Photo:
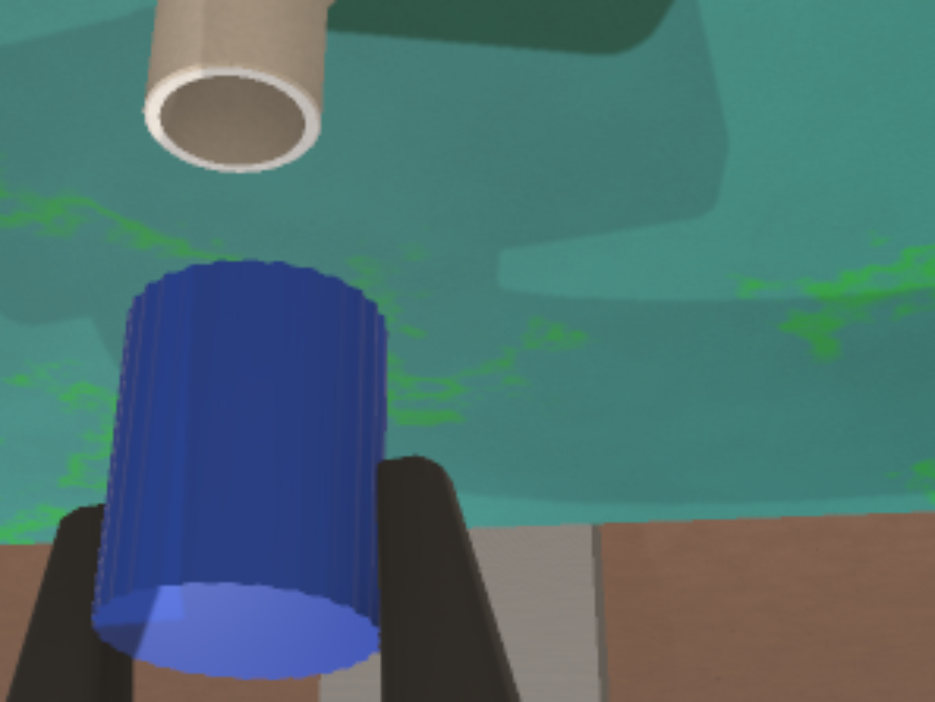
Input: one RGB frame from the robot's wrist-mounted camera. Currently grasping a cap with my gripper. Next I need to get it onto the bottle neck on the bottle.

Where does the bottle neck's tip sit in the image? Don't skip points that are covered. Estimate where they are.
(232, 122)
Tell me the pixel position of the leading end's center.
(257, 329)
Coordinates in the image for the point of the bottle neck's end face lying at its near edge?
(235, 65)
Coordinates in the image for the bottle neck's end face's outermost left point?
(143, 115)
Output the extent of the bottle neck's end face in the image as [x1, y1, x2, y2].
[143, 64, 320, 174]
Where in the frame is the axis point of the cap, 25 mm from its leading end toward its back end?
(237, 623)
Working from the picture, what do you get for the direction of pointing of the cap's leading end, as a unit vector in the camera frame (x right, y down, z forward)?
[0.06, -0.86, 0.51]
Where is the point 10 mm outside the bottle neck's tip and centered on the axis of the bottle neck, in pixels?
(224, 217)
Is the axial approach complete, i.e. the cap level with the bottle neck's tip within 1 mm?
no
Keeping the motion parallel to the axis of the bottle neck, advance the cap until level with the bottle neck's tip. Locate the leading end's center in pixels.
(270, 137)
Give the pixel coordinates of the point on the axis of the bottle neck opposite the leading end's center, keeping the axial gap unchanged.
(215, 315)
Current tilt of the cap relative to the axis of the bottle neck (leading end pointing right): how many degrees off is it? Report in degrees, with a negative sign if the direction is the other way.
0
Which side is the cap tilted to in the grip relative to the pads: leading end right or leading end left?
right
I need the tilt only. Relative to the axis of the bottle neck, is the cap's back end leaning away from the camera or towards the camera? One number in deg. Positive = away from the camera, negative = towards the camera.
0
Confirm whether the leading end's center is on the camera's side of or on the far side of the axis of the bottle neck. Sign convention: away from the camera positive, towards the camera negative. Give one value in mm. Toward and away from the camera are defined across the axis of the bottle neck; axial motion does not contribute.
+1.7
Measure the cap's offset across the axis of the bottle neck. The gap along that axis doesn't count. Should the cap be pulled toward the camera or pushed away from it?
pulled
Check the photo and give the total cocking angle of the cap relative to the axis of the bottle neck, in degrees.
0°
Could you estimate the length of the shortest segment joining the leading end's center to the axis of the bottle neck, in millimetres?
3.9 mm
